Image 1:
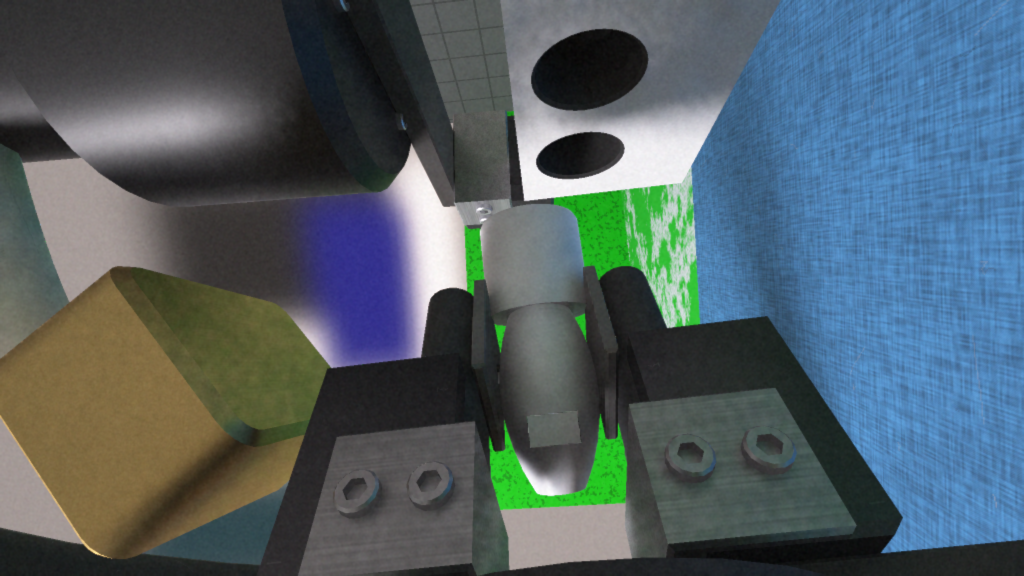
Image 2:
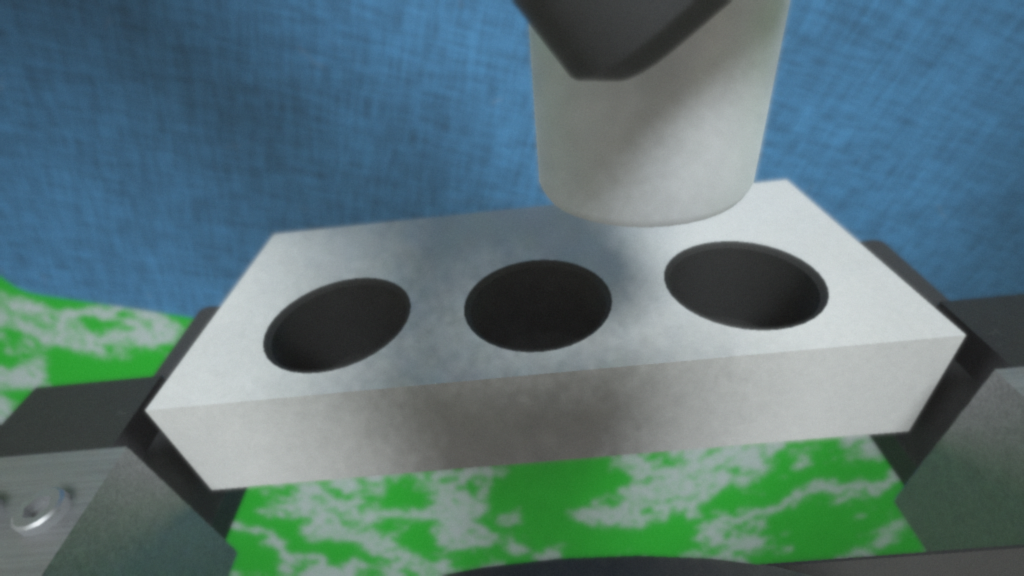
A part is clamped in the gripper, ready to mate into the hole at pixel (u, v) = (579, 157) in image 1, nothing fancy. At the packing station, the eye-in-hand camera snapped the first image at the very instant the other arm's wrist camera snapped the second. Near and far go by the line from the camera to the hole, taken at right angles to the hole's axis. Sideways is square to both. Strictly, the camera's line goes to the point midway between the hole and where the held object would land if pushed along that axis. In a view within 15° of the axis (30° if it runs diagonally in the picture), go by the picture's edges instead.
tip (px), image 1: x=528, y=224
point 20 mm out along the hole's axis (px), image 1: x=590, y=232
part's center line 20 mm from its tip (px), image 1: x=540, y=322
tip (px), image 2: x=641, y=180
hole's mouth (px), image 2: x=742, y=280
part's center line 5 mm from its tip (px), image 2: x=644, y=128
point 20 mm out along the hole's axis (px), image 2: x=770, y=148
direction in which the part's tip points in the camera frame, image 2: [0.10, 0.81, 0.58]
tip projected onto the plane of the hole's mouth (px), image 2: x=631, y=362
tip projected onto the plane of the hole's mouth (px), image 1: x=516, y=118

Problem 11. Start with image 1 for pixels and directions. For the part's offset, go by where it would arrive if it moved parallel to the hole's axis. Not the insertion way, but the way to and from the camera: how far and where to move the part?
20 mm farther from the camera

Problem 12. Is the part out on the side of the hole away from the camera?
No

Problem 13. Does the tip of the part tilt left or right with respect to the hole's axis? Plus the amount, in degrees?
left, 1°

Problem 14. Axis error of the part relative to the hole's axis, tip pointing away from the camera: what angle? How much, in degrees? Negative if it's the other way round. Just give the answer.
-1

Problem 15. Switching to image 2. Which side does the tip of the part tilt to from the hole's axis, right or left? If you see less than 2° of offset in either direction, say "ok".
ok
